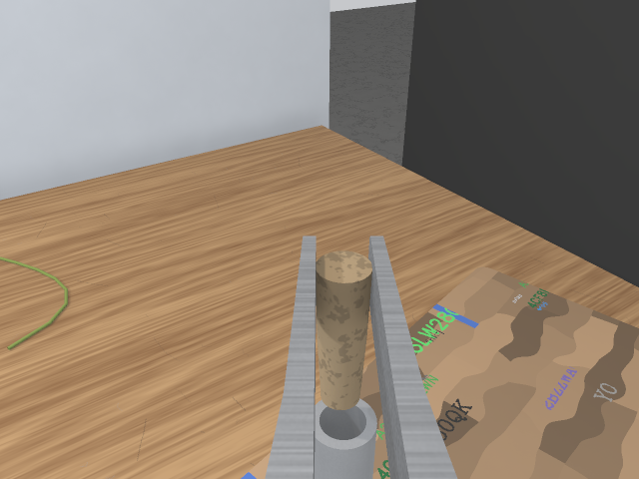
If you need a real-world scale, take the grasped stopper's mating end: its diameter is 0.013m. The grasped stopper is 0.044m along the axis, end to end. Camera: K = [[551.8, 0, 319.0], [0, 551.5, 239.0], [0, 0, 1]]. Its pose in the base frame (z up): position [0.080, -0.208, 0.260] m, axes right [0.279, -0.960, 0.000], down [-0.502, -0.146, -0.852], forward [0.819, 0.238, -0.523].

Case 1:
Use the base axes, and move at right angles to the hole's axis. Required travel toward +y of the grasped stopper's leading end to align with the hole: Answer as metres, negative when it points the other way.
-0.001
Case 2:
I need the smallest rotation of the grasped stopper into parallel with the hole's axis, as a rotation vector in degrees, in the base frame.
[0, 0, 0]
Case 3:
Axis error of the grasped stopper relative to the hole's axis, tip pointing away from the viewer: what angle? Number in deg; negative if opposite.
0
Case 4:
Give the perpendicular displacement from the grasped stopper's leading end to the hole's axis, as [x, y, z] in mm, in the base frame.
[-0.1, -1.0, 0.0]
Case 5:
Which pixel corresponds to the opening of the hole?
(342, 420)
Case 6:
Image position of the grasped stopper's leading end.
(340, 394)
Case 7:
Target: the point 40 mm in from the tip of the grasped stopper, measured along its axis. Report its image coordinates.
(343, 279)
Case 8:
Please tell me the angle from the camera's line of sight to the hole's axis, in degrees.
40°
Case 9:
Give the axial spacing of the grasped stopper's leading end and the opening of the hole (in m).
0.010 m
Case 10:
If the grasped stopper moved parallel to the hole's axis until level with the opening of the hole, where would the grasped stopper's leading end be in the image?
(339, 419)
